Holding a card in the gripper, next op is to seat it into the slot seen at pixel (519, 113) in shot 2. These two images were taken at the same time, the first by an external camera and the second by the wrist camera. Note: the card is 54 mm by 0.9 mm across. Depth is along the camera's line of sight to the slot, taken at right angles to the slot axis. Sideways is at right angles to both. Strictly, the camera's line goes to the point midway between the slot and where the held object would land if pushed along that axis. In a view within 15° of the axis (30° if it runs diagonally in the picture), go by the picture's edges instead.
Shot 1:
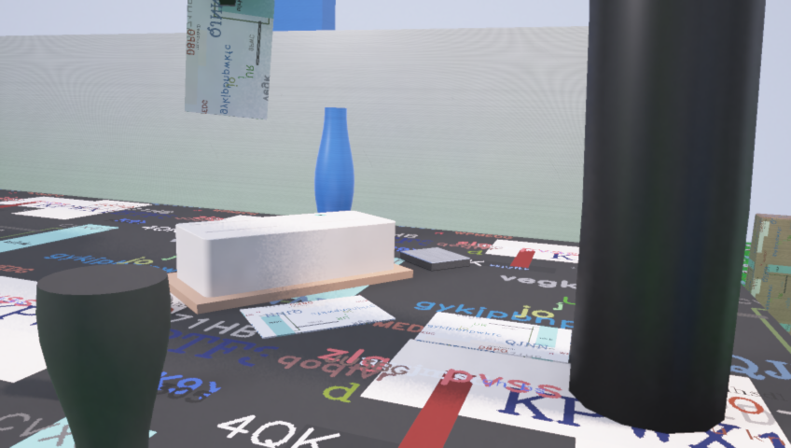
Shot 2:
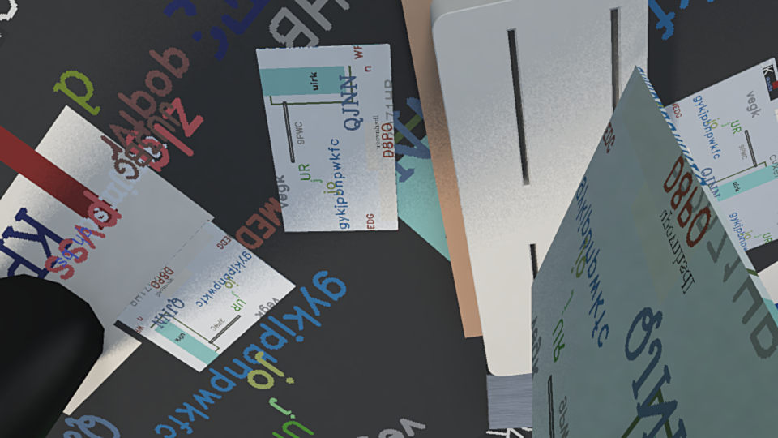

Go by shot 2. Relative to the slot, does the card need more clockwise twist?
No.
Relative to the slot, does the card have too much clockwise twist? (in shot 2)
Yes.
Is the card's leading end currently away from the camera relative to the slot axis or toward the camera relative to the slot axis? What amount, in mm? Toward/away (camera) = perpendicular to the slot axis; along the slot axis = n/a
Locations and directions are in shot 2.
10.6 mm toward
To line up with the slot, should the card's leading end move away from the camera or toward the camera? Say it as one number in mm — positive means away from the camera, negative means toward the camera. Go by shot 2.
10.6
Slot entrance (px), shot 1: (244, 228)
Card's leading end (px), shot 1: (226, 115)
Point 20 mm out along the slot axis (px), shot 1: (244, 201)
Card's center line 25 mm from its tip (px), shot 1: (228, 78)
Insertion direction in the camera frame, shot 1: [-0.03, 0.98, 0.17]
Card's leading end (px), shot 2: (578, 189)
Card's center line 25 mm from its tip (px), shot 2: (589, 259)
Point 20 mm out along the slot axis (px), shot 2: (529, 135)
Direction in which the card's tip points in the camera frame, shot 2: [0.20, -0.52, 0.83]
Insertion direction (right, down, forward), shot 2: [0.04, -0.50, 0.87]
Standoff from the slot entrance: 79.2 mm
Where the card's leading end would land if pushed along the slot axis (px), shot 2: (519, 79)
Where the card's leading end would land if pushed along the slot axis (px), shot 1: (228, 230)
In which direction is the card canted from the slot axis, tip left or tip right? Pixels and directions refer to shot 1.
Left
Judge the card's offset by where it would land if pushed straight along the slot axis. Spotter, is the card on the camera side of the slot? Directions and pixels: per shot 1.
Yes
